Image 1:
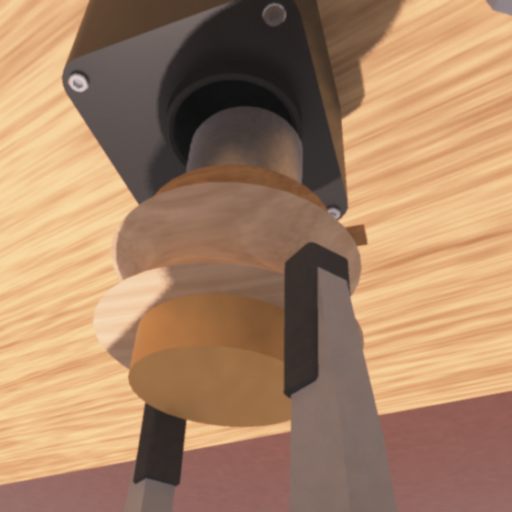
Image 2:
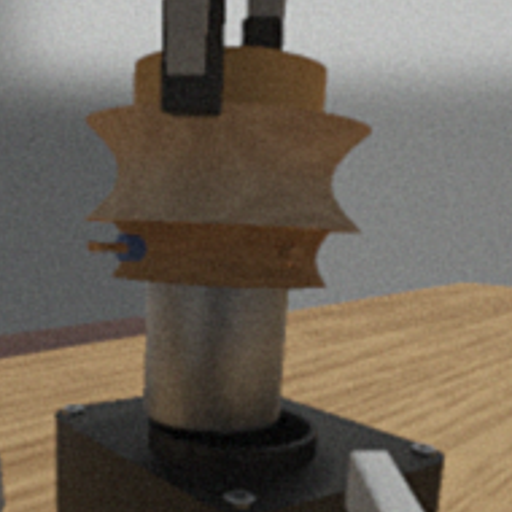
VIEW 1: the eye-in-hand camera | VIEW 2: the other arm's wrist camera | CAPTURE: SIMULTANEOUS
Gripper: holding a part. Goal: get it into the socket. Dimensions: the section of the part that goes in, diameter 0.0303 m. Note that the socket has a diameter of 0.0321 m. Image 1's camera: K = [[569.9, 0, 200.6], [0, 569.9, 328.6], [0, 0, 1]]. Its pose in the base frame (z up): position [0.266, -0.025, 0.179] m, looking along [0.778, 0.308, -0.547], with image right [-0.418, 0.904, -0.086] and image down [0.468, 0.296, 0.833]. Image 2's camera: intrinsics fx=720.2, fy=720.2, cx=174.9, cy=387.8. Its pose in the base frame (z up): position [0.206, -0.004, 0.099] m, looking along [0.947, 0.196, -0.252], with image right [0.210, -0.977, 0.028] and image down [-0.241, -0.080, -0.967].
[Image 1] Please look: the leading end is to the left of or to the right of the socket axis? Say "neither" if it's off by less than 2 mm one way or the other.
Right
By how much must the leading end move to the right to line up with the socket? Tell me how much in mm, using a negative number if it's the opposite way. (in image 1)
-4.1
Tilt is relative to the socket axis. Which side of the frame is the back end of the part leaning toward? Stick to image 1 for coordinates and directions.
Left
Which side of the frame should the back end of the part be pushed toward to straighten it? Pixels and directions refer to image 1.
Right
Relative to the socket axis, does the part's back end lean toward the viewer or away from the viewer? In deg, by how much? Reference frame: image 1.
Away, 3 degrees
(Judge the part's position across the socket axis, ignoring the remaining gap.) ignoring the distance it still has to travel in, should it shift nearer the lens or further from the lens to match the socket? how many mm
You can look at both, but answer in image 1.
nearer the lens, 3.7 mm
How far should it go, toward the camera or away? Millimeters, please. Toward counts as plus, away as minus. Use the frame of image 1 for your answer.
+3.7 mm
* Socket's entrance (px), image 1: (232, 137)
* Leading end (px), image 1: (246, 151)
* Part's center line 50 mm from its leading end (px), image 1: (230, 304)
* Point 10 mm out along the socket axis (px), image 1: (230, 162)
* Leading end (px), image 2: (210, 414)
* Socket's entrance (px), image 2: (232, 423)
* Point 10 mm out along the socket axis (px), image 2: (234, 378)
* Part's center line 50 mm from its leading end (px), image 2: (224, 182)
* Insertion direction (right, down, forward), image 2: [-0.03, 0.97, 0.25]
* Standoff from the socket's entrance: 0.9 mm
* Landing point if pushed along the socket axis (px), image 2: (210, 418)
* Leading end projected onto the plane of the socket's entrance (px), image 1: (246, 149)
